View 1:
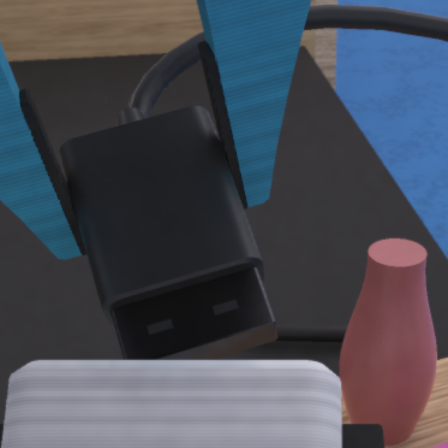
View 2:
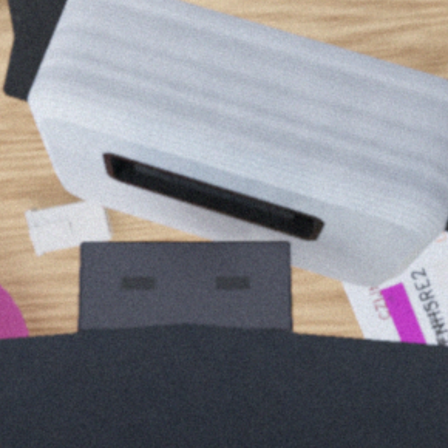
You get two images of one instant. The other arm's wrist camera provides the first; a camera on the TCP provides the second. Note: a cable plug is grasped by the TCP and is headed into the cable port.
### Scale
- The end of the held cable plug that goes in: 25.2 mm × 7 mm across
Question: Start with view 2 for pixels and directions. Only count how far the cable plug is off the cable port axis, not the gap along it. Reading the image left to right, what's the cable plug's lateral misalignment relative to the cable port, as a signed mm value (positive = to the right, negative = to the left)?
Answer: -1 mm
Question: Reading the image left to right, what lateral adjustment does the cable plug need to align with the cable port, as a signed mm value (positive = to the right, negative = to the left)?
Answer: +1 mm
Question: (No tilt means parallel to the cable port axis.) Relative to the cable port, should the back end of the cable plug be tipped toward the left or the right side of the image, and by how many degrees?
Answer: Toward the left side, 18 degrees
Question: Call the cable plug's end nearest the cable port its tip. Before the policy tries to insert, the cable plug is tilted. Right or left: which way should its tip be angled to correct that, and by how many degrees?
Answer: Right, 18 degrees
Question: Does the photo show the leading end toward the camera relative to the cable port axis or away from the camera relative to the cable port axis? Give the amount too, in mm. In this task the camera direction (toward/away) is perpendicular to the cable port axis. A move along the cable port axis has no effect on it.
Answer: 3 mm away
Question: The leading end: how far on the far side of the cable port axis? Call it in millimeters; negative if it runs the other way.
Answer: 3
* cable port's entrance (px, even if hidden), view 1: x=192, y=383
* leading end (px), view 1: x=204, y=353
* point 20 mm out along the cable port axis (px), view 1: x=198, y=271
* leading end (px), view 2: x=185, y=248
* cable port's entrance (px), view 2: x=211, y=197
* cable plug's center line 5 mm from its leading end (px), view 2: x=185, y=288
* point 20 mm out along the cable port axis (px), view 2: x=158, y=352
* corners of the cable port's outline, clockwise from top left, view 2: x=109, y=154, x=318, y=219, x=308, y=238, x=114, y=177
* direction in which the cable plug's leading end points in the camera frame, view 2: [0.00, -0.97, 0.23]
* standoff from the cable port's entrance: 6 mm
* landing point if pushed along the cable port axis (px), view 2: x=201, y=202
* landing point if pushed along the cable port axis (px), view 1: x=203, y=389
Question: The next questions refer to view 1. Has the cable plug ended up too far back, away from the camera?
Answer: Yes
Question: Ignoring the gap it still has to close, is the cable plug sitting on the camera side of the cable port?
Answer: No
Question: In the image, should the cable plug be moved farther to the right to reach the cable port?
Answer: No
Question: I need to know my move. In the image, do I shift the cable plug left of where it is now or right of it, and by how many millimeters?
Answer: Left of it, 2 mm
